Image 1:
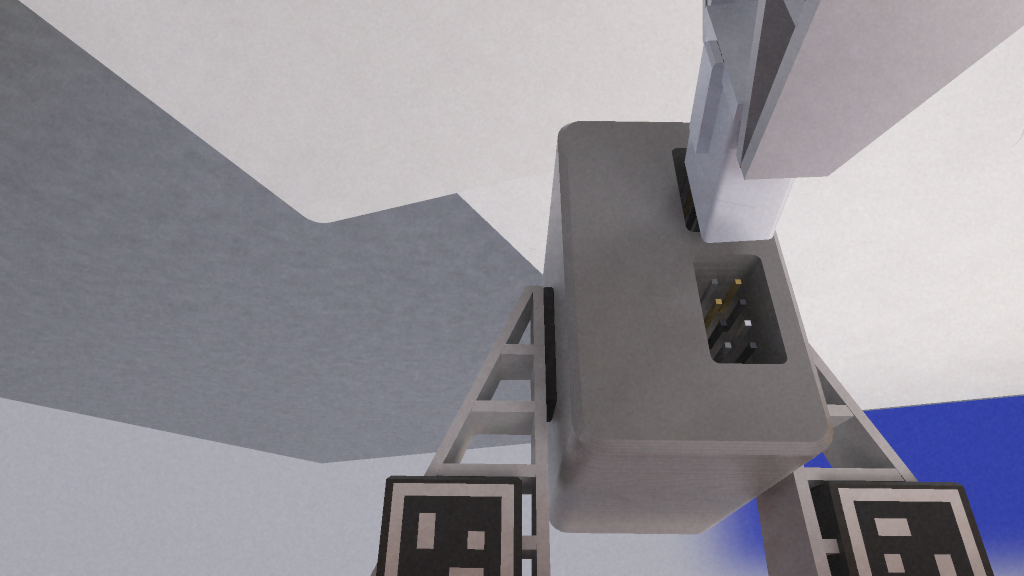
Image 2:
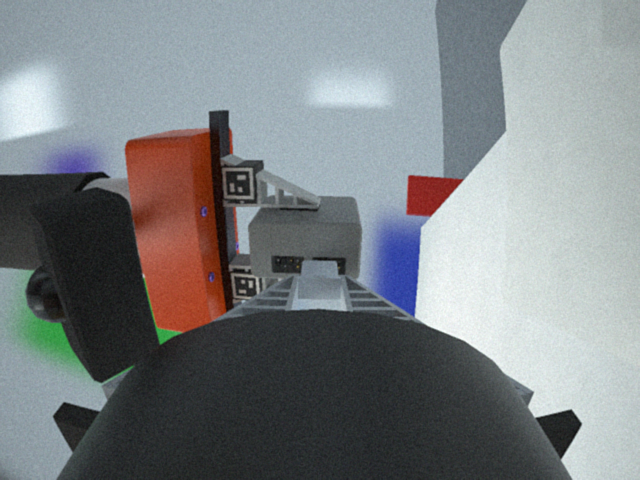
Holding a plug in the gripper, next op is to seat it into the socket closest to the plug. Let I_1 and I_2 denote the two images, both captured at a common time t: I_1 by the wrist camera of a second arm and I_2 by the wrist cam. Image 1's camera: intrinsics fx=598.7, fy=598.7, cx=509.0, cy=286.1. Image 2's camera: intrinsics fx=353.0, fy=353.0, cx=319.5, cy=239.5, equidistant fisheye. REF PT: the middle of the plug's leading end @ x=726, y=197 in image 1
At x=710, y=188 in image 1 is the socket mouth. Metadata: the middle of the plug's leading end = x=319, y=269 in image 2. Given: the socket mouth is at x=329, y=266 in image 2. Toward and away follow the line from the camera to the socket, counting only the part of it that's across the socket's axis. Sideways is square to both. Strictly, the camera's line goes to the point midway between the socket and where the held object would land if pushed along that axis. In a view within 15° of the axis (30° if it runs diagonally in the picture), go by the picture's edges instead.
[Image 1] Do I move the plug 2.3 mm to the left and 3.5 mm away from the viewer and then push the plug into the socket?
No. Swing the plug's back end 7° to the right, pivoting on its leading end. Then make that move, and slide it straight in.

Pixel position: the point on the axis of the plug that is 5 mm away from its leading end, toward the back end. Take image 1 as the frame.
x=733, y=169

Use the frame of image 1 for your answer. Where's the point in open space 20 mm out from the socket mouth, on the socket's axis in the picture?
x=764, y=64

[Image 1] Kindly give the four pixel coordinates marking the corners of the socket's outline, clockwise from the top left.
x=670, y=147, x=731, y=148, x=754, y=232, x=686, y=231

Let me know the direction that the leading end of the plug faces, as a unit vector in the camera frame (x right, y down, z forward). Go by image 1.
[0.11, 0.57, 0.81]

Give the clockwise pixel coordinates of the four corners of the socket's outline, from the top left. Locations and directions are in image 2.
x=312, y=256, x=346, y=257, x=345, y=275, x=312, y=274

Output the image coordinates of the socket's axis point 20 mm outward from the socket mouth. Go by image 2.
x=328, y=288

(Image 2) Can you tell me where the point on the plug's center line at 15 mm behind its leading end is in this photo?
x=319, y=282

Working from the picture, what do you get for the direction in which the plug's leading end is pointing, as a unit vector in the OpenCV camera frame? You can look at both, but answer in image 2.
[0.00, -0.26, 0.96]

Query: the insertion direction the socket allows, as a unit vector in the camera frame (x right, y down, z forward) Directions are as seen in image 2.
[0.04, -0.38, 0.93]

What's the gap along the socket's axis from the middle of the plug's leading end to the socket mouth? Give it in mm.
2.9 mm

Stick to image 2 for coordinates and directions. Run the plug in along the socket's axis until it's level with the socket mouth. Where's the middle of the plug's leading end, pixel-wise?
x=319, y=266

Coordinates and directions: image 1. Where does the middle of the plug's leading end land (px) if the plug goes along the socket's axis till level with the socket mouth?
x=719, y=212

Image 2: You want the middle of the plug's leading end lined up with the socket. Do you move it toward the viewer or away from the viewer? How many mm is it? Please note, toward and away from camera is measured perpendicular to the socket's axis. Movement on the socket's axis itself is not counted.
0.7 mm toward

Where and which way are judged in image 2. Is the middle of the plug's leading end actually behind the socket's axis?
Yes
